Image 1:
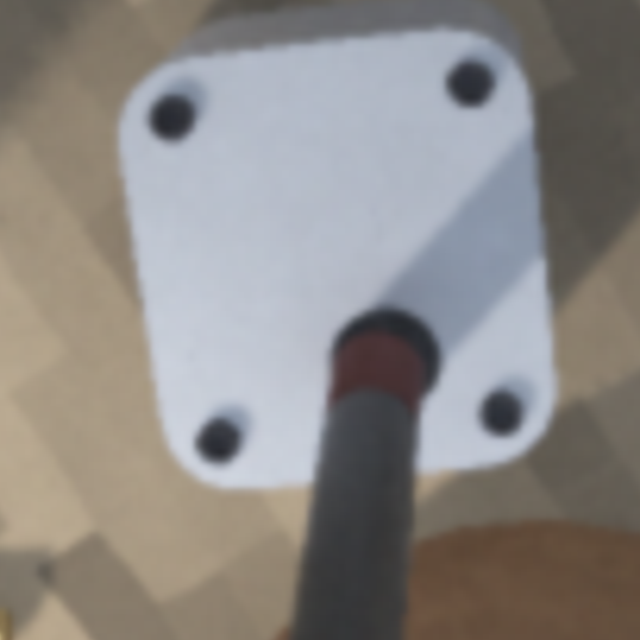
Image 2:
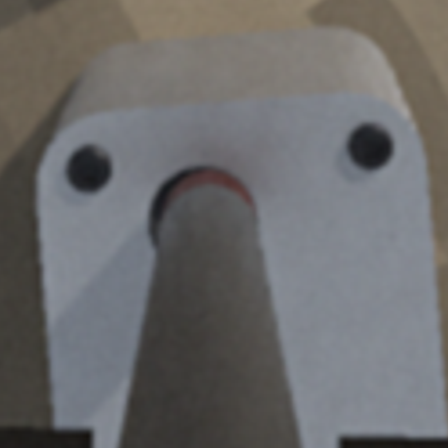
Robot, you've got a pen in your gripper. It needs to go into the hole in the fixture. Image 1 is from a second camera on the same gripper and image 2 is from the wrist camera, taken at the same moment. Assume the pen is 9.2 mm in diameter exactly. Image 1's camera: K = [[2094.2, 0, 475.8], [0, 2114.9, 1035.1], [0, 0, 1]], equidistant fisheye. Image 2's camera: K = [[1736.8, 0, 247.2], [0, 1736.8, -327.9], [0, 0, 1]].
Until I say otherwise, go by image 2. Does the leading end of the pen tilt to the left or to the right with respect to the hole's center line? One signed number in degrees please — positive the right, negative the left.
0
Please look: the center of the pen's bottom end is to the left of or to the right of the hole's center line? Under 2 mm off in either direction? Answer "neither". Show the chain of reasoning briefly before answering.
Leading end at (209, 216), hole at (202, 221)
Gap along the axis ≈ 0.7 mm
Pushed straight in, it lands at (209, 214)
Its miss has a component of 6.7 px to the right
Scale that way ≈ 9.91 px/mm
Offset = 6.7 / 9.91 = 0.7 mm
Answer: neither
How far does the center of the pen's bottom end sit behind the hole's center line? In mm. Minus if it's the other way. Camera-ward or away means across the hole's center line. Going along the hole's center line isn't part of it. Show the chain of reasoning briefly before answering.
Image 2: leading end at (209, 216), hole at (202, 221)
Image 1: leading end at (378, 371), hole at (385, 361)
Let g be the gap along the axis, d the offset away from image 2's camera, and s the offset to the right in image 2
s ≈ 0.7 mm
In image 2 it looks -0.5 mm out along the axis: 0.29 g + 0.96 d - 0.01 s = -0.5
In image 1 it looks 1.0 mm out along the axis: 0.27 g - 0.95 d + 0.11 s = 1.0
Solving: g = 0.8 mm, d = -0.7 mm
Answer: -0.7
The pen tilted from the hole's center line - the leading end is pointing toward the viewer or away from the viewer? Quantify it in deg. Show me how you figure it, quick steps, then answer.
Leading end at (209, 216)
50 mm back along its center line: (209, 308)
If it were straight, that would be at (198, 424)
The difference has a component of 113.3 px toward the viewer
At about 13.98 px/mm, that's 113.3 / 13.98 = 8.1 mm
Its back end leans asin(8.1 / 50) = 9° that way, so its leading end points away from the viewer
Answer: Away, 9°
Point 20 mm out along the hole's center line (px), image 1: (376, 422)
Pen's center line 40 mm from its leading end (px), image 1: (352, 579)
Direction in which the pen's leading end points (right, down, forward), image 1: [0.01, -0.69, 0.73]
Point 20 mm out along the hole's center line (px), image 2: (198, 289)
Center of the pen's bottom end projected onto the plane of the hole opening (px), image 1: (378, 368)
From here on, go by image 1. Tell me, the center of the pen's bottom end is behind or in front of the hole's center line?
Behind
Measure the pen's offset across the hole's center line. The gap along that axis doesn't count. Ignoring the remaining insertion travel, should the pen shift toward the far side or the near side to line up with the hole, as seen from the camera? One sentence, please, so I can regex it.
It should shift toward the near side.
